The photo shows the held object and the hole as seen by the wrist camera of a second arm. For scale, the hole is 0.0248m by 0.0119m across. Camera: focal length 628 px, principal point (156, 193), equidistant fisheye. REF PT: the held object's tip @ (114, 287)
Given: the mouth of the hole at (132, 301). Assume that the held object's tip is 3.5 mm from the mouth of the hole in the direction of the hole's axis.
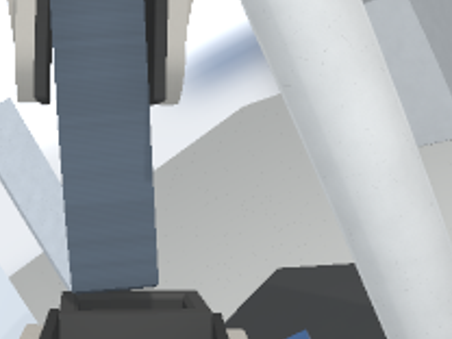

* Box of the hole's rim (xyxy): [78, 294, 190, 308]
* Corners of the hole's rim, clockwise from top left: (78, 294), (182, 294), (190, 307), (78, 308)
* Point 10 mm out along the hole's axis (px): (133, 258)
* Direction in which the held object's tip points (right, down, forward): [0.05, 0.98, 0.21]
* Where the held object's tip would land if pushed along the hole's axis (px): (114, 302)
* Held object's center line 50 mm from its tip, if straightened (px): (117, 63)
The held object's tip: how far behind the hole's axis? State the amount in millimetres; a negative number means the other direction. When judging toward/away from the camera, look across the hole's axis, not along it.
-1.0
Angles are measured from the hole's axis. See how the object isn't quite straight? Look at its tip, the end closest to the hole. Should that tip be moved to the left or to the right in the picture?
Left
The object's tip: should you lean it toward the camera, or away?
toward
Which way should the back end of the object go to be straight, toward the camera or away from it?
Away from the camera, by 6°.
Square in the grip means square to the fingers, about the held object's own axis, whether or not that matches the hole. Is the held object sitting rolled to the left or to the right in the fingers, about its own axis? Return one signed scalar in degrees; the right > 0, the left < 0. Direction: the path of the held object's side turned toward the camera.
0
